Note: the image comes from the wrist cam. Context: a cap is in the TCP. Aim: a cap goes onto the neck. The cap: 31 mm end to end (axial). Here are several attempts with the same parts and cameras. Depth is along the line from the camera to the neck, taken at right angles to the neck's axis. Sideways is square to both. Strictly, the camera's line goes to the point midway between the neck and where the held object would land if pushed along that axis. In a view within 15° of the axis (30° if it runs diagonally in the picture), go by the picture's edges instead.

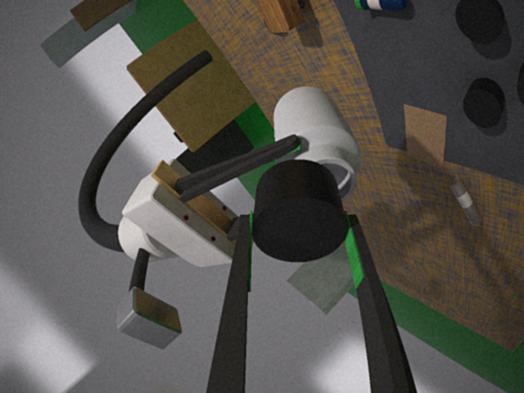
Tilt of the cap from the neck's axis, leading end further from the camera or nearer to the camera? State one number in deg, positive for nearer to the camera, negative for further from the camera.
-2
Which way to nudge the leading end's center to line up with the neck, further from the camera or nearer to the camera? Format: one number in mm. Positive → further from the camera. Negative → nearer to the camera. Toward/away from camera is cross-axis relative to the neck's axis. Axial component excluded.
10.3
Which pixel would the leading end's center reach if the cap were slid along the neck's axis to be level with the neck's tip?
(295, 178)

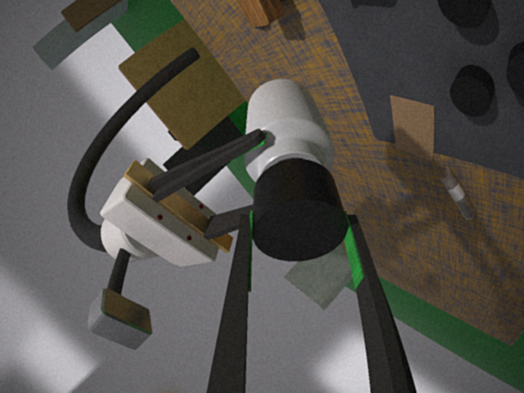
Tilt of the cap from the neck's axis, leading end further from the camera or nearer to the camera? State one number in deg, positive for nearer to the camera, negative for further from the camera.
0
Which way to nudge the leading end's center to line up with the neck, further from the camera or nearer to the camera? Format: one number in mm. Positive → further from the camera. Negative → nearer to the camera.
0.0
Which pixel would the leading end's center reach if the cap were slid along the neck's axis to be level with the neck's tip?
(293, 181)

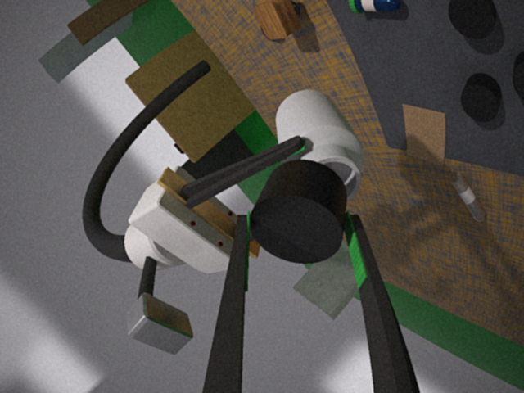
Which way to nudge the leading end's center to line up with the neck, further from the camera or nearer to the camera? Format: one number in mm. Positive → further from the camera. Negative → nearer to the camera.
11.3
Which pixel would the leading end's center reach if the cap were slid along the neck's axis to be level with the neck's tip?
(302, 177)

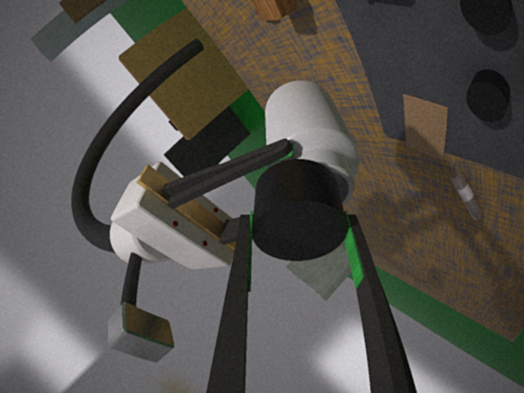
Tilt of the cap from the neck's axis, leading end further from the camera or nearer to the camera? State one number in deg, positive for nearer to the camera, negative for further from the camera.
-2
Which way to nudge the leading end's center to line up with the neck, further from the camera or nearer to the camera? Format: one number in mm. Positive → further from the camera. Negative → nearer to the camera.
5.8
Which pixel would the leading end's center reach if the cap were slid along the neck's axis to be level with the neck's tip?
(296, 190)

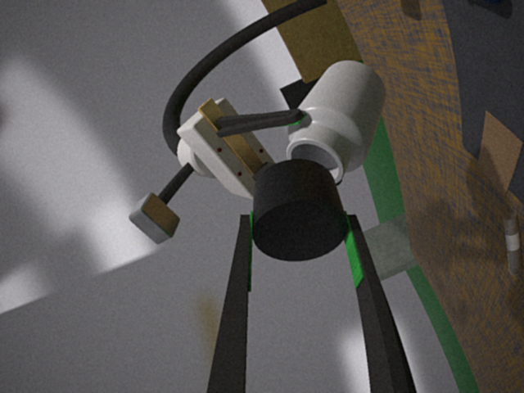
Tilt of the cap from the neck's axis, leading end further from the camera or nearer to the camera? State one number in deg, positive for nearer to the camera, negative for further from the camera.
-22
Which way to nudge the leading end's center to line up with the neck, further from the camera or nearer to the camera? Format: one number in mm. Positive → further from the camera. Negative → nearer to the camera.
8.3
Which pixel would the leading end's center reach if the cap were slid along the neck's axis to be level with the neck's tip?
(316, 155)

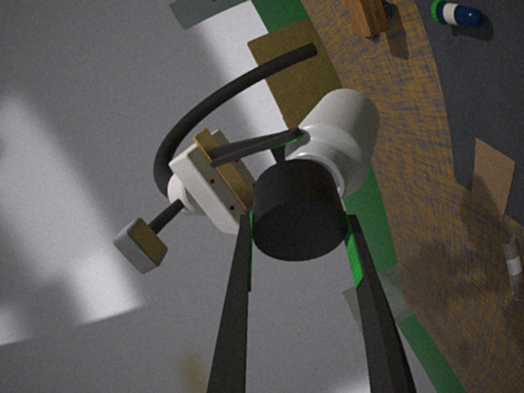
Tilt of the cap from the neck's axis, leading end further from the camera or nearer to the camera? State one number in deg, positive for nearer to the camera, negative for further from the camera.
-10
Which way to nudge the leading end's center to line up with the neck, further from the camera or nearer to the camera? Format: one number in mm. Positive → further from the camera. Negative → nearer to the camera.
4.3
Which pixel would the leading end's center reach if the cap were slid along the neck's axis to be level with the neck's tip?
(307, 172)

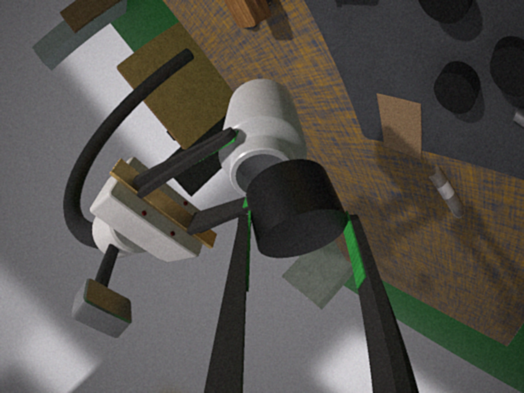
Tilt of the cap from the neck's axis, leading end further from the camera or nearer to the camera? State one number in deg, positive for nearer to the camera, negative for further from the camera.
12
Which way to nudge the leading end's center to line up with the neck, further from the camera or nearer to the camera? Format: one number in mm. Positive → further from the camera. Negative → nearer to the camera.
4.5
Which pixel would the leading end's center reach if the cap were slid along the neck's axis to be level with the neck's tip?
(285, 169)

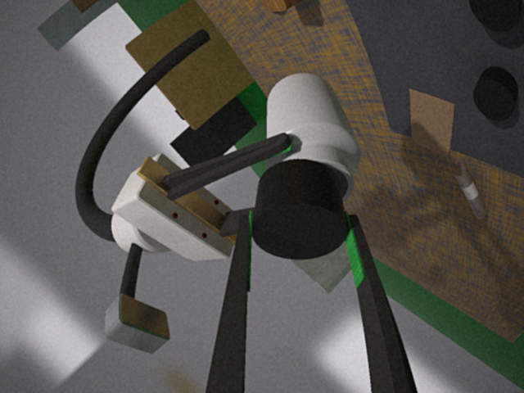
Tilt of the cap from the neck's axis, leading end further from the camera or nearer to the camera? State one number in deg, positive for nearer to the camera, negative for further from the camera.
-1
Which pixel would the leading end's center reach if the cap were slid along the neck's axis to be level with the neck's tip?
(298, 188)
